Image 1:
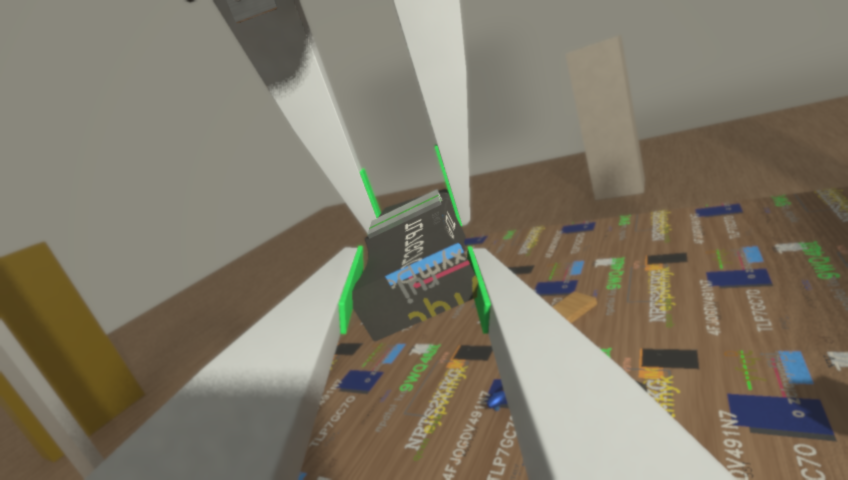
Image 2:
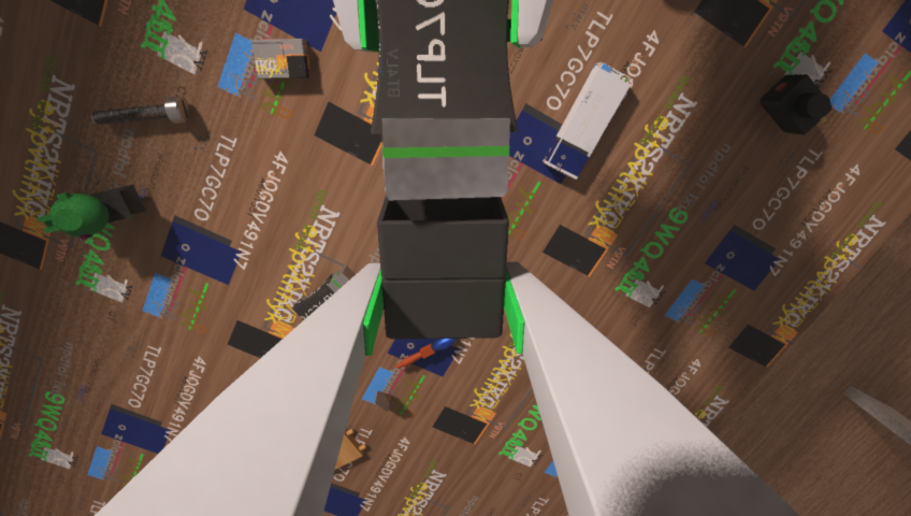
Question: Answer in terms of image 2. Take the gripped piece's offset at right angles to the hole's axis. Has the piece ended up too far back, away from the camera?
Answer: No

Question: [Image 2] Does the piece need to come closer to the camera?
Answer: No.

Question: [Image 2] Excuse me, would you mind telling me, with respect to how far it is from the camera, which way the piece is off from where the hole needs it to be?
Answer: Too near the camera

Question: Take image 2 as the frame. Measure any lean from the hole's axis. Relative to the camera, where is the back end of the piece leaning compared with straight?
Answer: Away from the camera

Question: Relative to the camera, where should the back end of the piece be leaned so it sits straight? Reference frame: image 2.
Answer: Toward the camera

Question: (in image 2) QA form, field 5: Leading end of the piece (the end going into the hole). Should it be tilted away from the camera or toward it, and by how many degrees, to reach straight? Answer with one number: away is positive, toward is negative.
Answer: 8°
